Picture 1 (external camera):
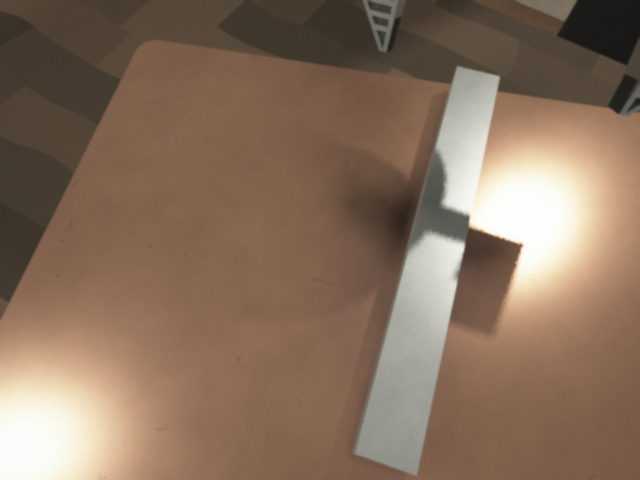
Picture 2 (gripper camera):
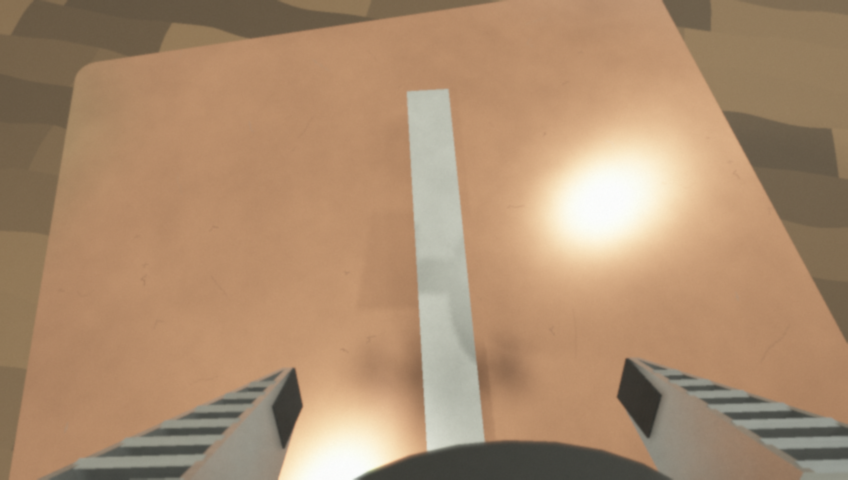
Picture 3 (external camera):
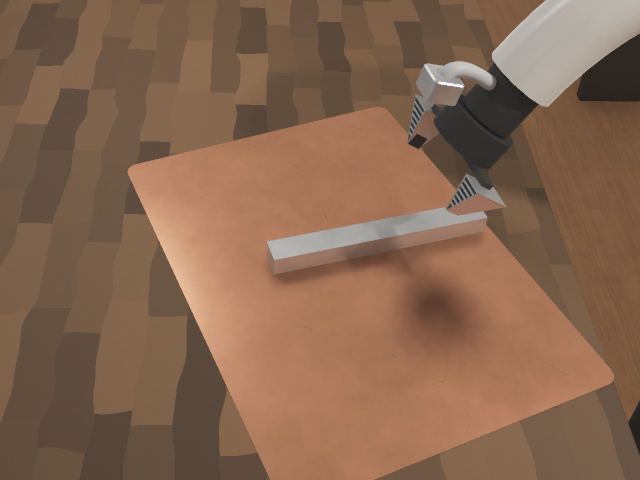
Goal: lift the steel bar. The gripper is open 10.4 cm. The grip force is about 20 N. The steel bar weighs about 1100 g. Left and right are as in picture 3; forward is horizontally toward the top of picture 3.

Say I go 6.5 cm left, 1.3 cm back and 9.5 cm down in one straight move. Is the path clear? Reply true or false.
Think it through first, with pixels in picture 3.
Path of the gripper's tip: (431, 177) to (361, 249)
Height above the table: 8.3 cm to -1.2 cm
After 9.7 cm, a finger hits the table at (362, 208).
Answer: false
